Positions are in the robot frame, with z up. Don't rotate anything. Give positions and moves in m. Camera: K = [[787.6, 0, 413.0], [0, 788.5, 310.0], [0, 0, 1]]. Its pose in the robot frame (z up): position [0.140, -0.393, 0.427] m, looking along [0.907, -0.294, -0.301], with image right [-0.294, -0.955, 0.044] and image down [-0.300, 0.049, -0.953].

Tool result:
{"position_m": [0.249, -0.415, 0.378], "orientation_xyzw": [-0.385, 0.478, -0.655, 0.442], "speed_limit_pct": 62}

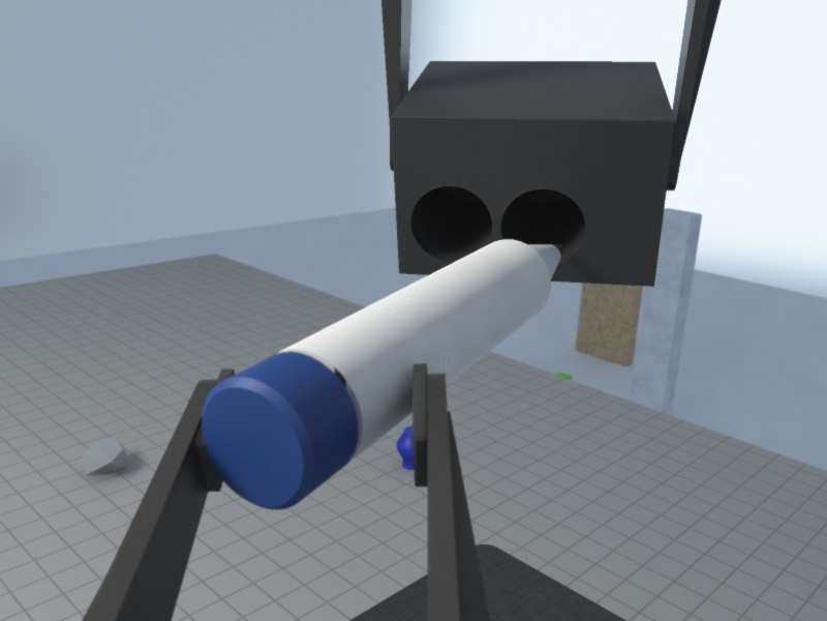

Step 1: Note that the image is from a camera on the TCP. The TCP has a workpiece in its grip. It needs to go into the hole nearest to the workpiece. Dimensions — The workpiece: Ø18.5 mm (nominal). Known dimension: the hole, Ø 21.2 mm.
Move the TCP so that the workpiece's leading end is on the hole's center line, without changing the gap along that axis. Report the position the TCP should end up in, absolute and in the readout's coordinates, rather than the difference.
[0.250, -0.410, 0.383]
